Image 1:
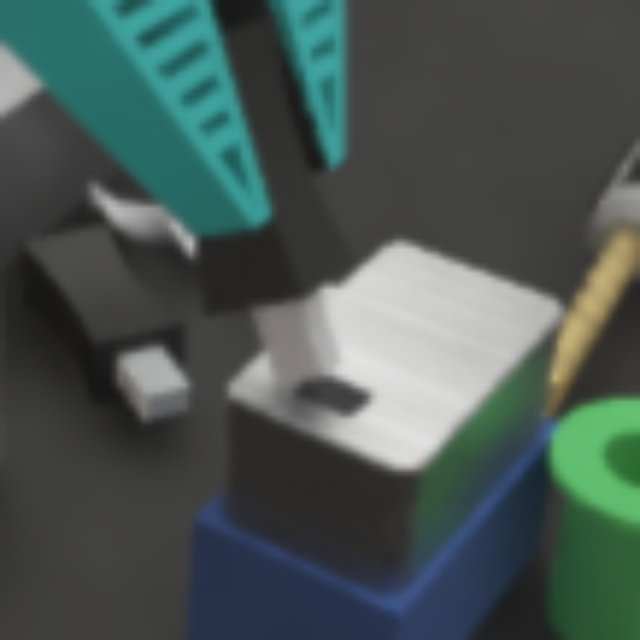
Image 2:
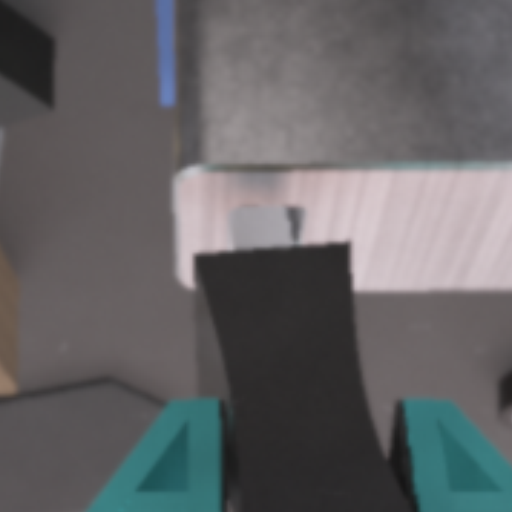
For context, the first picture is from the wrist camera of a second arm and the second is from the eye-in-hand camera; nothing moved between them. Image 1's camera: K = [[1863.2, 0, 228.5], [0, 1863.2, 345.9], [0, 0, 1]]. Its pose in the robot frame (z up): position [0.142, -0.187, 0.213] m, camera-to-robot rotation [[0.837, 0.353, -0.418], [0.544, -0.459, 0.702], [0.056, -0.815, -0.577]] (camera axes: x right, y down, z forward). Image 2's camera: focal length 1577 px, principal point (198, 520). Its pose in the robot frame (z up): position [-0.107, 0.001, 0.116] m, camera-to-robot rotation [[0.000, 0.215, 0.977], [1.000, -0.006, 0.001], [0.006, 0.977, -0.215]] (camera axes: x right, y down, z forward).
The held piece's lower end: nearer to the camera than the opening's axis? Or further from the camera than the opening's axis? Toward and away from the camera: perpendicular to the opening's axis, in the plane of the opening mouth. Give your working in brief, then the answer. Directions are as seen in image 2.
Image 2: tip at (255, 242), opening at (267, 227)
Image 1: tip at (310, 372), opening at (332, 392)
Let g be the gap along the axis, d the offset away from image 2's camera, and s the offset to the right in image 2
s ≈ -1.2 mm
In image 2 it looks 1.4 mm out along the axis: 0.92 g + 0.39 d = 1.4
In image 1 it looks -3.6 mm across the axis (right is positive): 0.91 d + 0.41 s = -3.6
Solving: g = 3.0 mm, d = -3.4 mm
Answer: nearer
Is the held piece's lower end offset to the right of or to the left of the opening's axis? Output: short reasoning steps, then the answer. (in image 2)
Tip at (255, 242), opening at (267, 227)
Gap along the axis ≈ 3.0 mm
Pushed straight in, it lands at (255, 214)
Its miss has a component of 11.8 px to the left
Scale that way ≈ 9.88 px/mm
Offset = 11.8 / 9.88 = 1.2 mm
Answer: left
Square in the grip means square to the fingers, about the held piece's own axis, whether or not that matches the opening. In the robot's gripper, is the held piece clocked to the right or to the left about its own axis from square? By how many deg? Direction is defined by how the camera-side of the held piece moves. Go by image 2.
2 degrees left
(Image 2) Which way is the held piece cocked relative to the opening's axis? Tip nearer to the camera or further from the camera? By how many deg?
30 degrees further
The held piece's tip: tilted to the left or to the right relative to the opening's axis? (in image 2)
left
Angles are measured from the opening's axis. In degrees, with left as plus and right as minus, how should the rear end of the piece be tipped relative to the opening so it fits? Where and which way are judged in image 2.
+6°
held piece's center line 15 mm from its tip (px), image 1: (276, 276)
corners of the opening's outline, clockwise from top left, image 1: (289, 391), (314, 368), (375, 394), (351, 417)
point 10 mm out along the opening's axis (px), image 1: (338, 336)
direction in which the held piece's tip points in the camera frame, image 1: [0.33, 0.92, 0.22]
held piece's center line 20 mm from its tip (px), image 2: (281, 376)
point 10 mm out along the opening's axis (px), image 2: (268, 320)
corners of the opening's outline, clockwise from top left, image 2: (233, 206), (305, 206), (298, 247), (231, 247)
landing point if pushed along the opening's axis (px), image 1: (308, 389)
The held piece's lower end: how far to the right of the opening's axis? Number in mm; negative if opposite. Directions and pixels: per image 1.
-3.6
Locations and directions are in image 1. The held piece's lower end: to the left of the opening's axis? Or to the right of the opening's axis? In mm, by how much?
3.6 mm left
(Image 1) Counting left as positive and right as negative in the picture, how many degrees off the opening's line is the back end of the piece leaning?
24°
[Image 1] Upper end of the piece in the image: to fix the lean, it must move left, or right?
right
